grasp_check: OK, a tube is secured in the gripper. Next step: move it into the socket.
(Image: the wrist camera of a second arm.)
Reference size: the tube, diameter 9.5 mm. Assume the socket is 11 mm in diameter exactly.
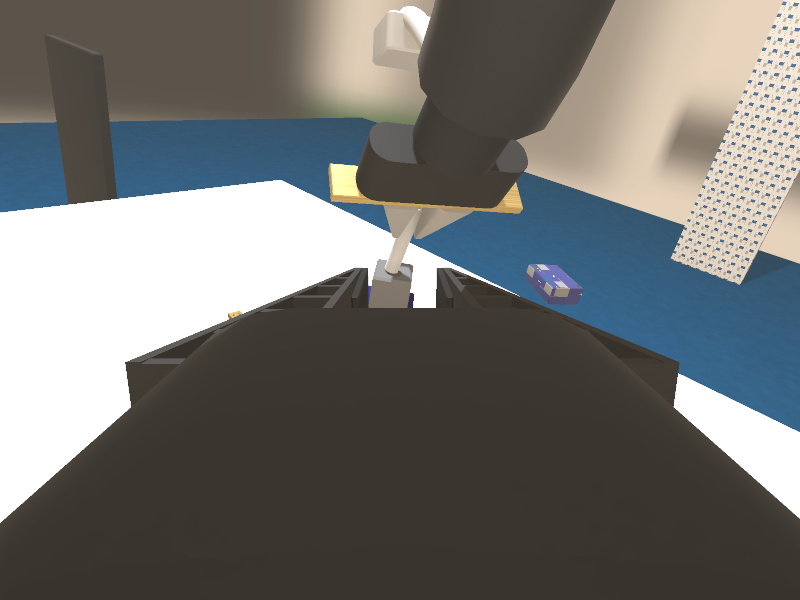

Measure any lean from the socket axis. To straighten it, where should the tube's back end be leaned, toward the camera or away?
It should be leaned away from the camera.

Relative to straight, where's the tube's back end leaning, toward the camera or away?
It's leaning toward the camera.

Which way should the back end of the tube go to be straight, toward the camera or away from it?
Away from the camera, by 6°.

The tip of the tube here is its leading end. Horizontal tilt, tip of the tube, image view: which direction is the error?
Left

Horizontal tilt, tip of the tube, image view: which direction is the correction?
Right

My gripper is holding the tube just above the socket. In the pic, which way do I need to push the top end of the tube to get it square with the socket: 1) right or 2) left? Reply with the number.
2

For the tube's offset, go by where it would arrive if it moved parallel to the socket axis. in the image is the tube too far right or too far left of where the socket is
too far left

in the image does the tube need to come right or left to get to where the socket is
right

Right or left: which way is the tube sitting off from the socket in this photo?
left
